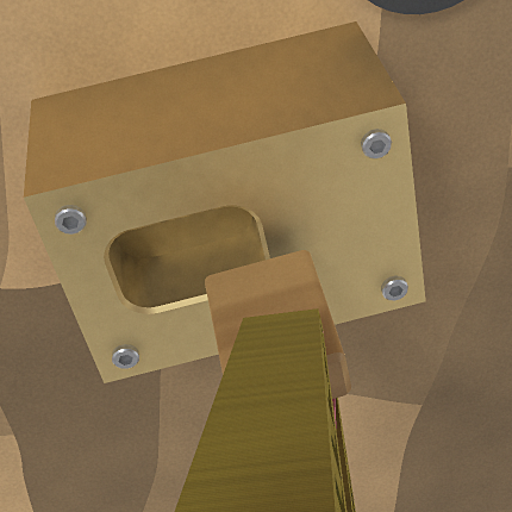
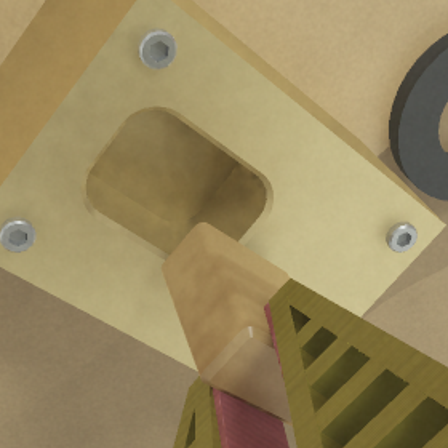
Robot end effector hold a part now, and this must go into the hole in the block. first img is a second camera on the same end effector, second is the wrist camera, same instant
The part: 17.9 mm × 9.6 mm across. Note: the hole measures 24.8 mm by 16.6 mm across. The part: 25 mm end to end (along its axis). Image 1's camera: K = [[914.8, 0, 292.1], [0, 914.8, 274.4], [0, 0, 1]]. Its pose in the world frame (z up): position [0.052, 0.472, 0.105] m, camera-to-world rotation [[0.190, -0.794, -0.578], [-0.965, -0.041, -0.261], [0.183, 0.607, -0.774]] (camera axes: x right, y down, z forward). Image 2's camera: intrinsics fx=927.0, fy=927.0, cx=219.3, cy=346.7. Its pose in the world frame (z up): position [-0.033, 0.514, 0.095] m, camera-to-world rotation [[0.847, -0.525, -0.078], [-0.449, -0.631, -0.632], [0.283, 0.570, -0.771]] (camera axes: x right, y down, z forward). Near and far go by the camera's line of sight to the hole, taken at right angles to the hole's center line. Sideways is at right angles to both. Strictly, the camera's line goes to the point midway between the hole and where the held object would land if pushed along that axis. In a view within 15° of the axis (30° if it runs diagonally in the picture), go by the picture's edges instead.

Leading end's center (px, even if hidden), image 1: (260, 280)
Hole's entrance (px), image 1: (189, 261)
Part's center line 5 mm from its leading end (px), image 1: (266, 300)
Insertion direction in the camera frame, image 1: [-0.18, -0.61, 0.77]
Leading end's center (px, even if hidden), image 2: (224, 269)
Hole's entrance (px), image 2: (180, 196)
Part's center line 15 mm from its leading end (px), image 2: (254, 333)
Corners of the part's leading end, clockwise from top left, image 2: (200, 223), (282, 274), (247, 311), (164, 264)
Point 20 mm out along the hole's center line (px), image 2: (222, 270)
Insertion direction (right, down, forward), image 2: [-0.28, -0.57, 0.77]
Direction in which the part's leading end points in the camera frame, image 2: [-0.25, -0.62, 0.75]
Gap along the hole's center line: 3.9 mm
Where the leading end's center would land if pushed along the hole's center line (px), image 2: (217, 256)
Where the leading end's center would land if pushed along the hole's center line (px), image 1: (257, 266)
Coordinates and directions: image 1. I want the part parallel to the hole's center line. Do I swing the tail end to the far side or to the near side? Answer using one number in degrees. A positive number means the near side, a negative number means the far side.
+3.5
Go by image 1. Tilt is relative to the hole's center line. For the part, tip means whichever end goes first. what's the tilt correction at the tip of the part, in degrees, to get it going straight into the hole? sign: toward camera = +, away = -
-3.5°
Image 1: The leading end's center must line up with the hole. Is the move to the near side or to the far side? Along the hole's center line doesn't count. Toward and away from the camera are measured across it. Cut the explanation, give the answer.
Near side
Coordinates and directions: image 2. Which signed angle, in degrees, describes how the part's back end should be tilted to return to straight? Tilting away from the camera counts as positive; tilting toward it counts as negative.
-1.8°
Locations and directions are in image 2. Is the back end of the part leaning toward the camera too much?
No
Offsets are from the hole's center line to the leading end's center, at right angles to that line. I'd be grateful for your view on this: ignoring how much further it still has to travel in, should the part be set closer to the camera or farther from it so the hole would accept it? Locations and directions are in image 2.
closer
